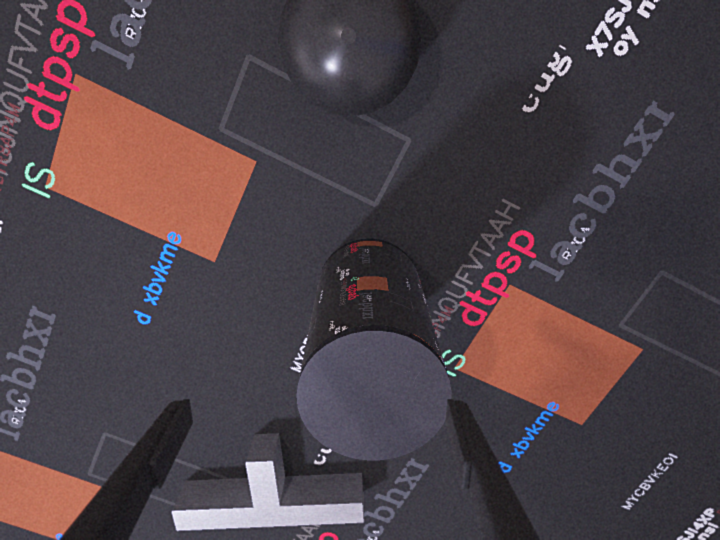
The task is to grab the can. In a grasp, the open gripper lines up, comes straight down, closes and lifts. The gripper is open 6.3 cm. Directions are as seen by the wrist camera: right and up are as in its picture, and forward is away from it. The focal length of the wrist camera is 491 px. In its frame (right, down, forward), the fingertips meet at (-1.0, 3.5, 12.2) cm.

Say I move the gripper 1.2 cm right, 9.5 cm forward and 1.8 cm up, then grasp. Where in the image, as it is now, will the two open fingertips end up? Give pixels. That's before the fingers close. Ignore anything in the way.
(293, 308) and (436, 308)

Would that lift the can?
No.
